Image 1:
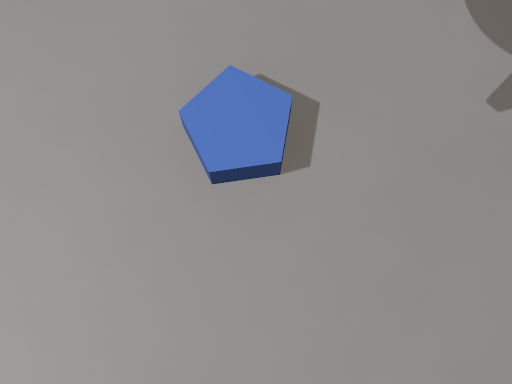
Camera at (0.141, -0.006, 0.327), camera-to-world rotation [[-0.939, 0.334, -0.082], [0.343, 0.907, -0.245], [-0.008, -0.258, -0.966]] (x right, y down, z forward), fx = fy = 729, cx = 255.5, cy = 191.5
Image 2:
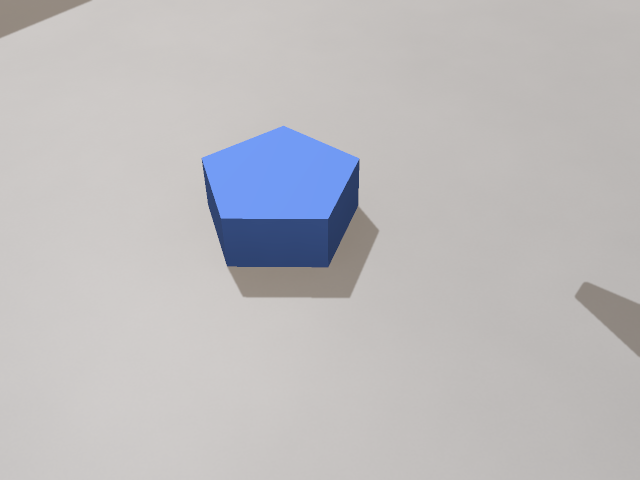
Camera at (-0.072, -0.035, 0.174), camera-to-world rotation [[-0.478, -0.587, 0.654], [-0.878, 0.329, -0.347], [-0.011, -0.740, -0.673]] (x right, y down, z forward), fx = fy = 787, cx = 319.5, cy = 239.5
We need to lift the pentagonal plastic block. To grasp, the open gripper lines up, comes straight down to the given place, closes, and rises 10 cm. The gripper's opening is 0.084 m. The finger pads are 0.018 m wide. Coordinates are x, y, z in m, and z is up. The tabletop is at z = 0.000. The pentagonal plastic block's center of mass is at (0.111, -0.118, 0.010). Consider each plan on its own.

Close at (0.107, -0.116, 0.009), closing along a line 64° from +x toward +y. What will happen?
It's held firmly, and lifts cleanly.

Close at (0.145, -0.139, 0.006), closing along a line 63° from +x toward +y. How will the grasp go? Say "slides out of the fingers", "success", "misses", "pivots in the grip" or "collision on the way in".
misses

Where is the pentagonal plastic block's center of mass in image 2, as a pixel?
(280, 198)

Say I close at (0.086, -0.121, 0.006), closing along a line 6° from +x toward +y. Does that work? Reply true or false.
false

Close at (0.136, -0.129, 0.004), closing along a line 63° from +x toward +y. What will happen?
A finger catches its edge, and pushes it aside.

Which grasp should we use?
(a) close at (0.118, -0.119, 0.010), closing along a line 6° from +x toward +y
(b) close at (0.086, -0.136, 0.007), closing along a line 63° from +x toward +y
(a)

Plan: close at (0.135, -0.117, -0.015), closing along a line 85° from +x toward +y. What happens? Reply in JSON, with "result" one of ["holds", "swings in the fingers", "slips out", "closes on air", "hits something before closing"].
{"result": "hits something before closing"}
